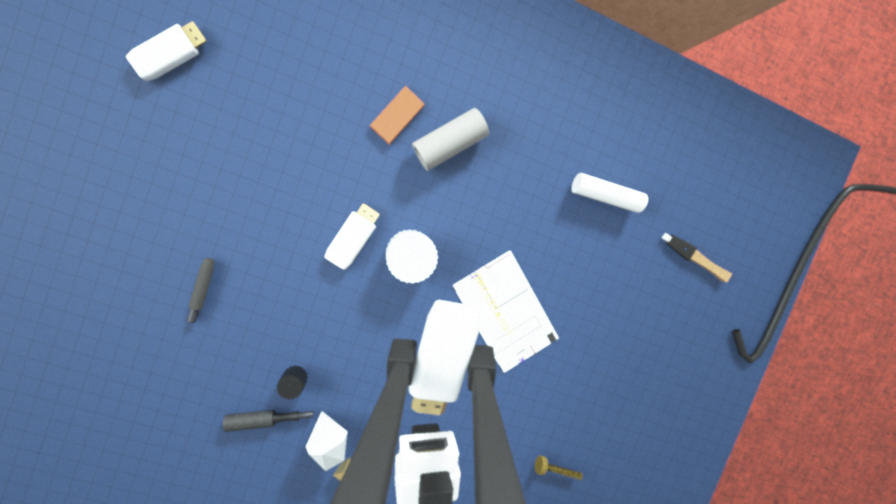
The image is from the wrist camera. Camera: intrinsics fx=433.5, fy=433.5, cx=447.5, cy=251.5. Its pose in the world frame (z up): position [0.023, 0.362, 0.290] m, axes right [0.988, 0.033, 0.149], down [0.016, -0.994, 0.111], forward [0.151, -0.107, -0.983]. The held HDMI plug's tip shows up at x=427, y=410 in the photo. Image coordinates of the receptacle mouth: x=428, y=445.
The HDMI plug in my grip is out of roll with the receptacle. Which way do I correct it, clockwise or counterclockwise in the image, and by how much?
Counterclockwise, by 4°.

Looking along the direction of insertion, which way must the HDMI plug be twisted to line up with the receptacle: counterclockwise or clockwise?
counterclockwise

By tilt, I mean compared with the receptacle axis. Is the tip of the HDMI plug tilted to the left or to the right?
The tip is tilted to the left.

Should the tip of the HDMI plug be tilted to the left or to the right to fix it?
The tip should be tilted to the right.

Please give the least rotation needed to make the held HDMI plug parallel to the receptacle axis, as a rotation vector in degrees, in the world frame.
[1, -3, 10]

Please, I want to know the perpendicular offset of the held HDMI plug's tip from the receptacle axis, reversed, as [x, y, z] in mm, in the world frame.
[0.3, -2.2, 8.0]

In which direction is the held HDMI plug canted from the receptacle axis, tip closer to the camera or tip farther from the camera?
Closer

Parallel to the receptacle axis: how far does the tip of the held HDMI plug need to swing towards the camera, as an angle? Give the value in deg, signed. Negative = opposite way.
-3

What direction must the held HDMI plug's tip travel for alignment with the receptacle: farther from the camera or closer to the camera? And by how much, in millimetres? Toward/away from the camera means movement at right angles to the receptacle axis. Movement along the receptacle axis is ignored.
Closer, 8.2 mm

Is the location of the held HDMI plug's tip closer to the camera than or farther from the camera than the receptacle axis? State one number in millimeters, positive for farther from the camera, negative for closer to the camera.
+8.2

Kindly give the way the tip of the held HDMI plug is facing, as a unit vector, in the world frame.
[-0.19, -0.95, -0.24]

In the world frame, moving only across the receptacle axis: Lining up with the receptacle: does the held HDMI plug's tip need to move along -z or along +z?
+z

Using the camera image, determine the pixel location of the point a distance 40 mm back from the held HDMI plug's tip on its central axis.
x=452, y=327

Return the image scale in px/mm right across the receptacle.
2.4

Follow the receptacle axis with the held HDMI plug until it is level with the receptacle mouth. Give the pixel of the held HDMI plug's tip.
x=426, y=430
